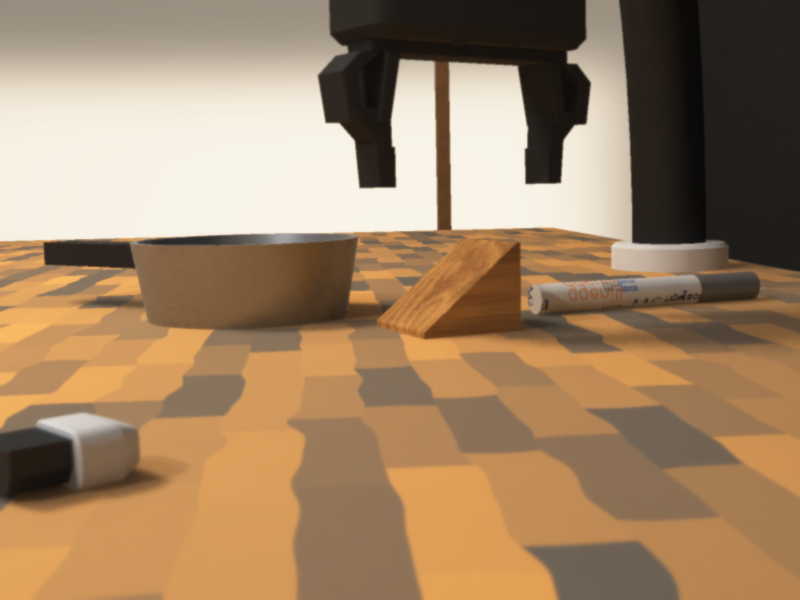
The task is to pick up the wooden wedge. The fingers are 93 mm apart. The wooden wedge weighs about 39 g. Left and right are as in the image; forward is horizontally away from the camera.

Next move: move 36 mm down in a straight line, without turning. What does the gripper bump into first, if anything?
Nothing
